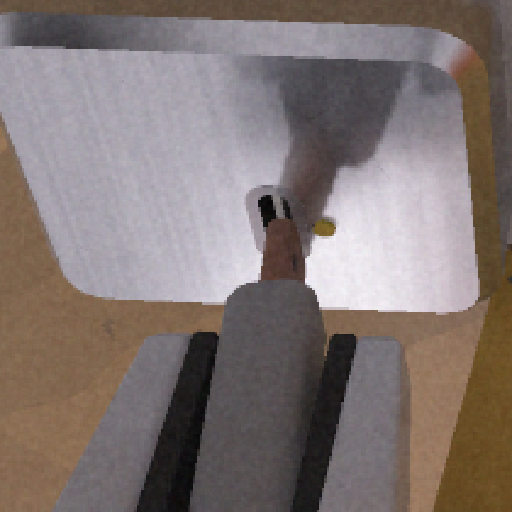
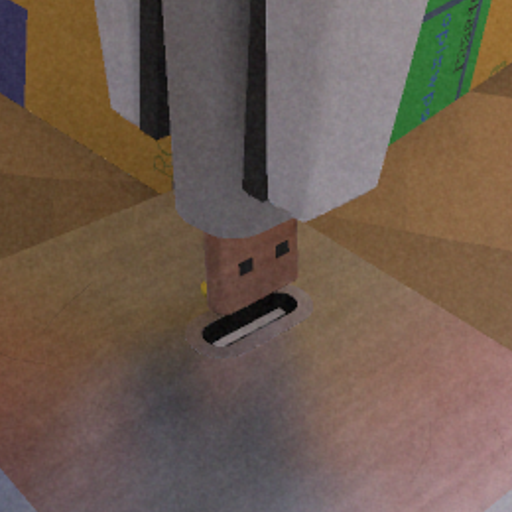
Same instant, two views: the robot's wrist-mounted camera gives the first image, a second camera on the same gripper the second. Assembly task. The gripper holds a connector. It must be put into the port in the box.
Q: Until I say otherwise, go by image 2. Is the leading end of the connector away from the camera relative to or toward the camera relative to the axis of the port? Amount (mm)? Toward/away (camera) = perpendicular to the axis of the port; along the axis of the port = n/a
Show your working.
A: Image 2: tip at x=254, y=292, port at x=250, y=318
Image 1: tip at x=287, y=245, port at x=278, y=225
Let g be the gap along the axis, d the offset away from image 2's camera, and s the offset to the right in image 2
s ≈ 0.1 mm
In image 2 it looks 1.9 mm out along the axis: 0.79 g + 0.61 d = 1.9
In image 1 it looks 1.3 mm across the axis (right is positive): 0.9 d - 0.44 s = 1.3
Solving: g = 1.3 mm, d = 1.5 mm
Final answer: Away, 1.5 mm

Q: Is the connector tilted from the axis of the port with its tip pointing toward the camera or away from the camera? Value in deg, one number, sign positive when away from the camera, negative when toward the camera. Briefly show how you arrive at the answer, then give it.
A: If it were straight, the connector would be seen about 54° from end-on
It's seen about 60° from end-on
Its tail end leans 60 - 54 = 6° away from the camera, so its tip points toward the camera
Final answer: -6

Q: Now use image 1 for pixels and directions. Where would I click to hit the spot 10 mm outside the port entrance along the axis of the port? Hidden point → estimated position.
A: x=247, y=325

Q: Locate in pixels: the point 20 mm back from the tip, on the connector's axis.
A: x=256, y=466

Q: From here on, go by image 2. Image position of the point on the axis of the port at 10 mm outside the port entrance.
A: x=257, y=200

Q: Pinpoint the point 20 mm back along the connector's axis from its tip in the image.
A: x=242, y=34

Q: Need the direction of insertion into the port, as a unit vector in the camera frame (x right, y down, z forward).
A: [-0.03, 0.93, 0.37]

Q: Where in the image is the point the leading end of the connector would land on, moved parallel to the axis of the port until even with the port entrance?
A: x=253, y=306

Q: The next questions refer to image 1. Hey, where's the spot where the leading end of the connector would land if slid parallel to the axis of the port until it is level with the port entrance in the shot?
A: x=291, y=233

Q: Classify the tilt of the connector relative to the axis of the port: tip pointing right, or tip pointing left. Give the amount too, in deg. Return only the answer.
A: Left, 7°
